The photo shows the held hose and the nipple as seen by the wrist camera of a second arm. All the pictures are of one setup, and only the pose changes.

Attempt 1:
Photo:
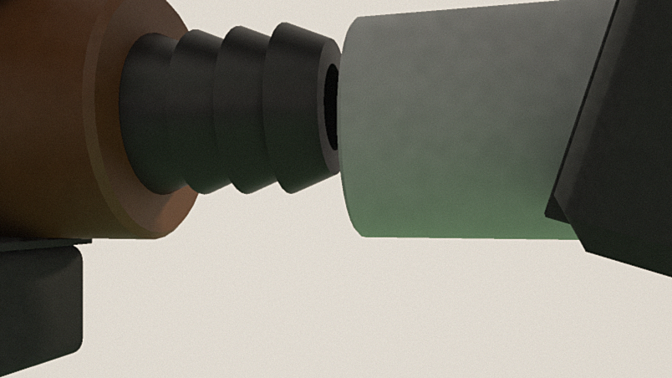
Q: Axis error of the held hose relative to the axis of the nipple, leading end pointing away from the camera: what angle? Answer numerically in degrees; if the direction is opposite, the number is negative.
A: 0.0
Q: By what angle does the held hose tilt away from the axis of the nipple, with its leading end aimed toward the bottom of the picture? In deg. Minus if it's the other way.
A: 0.0
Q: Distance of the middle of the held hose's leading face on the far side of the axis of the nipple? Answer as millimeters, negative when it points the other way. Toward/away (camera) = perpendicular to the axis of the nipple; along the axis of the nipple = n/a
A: -0.6
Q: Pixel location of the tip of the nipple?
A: [334, 107]

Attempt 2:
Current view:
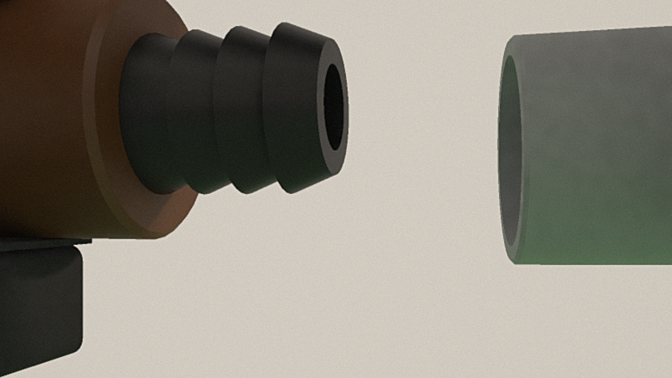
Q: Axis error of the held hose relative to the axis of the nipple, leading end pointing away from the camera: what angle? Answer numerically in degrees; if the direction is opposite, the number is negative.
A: -6.3
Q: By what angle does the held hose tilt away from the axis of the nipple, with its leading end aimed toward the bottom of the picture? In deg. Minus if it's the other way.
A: 0.2
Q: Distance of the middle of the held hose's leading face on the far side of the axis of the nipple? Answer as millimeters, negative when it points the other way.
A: 0.2
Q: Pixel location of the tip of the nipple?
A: [334, 107]

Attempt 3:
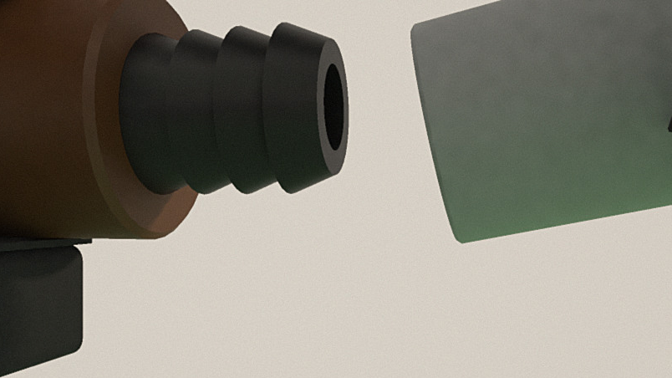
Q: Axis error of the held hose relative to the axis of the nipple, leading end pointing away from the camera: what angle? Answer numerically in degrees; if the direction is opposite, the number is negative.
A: -2.1
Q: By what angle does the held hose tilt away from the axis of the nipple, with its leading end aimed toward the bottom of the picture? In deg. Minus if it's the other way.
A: 11.4
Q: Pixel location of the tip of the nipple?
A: [334, 107]

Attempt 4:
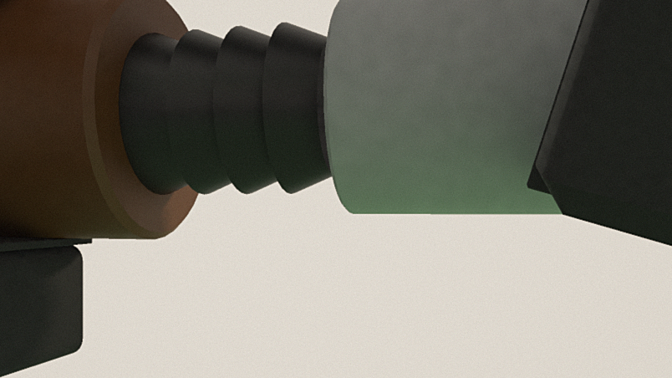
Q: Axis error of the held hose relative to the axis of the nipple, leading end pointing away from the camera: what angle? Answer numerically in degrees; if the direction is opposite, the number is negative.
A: 0.0
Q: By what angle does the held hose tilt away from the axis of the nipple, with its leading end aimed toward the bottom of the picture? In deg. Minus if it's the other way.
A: 0.0
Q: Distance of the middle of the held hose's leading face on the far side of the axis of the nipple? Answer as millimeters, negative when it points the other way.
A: 0.0
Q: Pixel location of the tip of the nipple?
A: [334, 107]

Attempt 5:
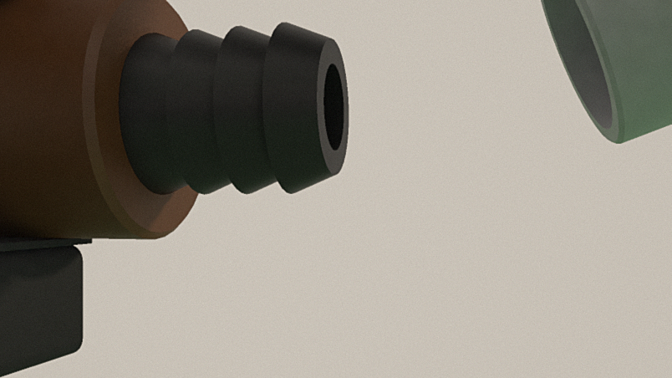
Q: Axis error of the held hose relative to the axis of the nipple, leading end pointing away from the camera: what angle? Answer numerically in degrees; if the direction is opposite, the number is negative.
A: -4.8
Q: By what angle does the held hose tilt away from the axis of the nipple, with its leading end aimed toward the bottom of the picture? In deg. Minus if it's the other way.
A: 20.8
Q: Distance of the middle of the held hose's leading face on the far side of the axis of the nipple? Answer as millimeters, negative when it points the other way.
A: 5.2
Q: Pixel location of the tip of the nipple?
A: [334, 107]

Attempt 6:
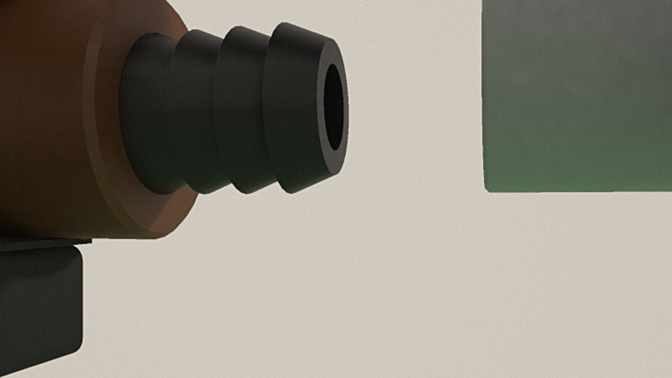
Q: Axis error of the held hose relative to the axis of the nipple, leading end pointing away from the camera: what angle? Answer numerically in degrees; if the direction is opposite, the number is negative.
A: 0.0
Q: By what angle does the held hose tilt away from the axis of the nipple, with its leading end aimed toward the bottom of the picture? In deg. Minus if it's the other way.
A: 0.0
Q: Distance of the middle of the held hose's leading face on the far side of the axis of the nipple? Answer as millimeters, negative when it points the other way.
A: -0.8
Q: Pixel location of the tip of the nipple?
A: [334, 107]

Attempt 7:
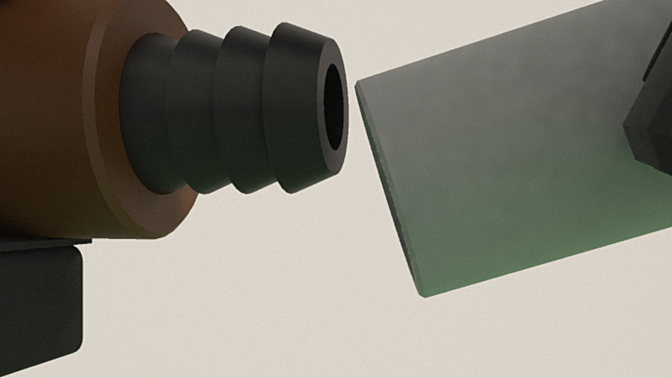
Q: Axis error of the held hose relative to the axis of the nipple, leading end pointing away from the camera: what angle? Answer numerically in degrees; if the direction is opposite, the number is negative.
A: -12.2
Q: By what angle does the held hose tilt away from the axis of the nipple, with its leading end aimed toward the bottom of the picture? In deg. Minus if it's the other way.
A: 16.1
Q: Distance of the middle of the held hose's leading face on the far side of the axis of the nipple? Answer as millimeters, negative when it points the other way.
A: -2.2
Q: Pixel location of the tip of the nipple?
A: [334, 107]

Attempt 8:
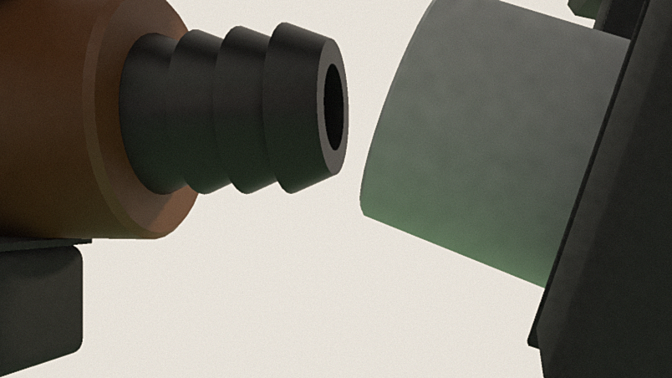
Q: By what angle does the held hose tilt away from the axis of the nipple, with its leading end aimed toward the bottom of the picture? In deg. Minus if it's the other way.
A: -21.6
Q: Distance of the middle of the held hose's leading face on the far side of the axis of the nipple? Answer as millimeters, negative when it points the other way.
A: -4.1
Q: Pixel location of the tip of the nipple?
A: [334, 107]
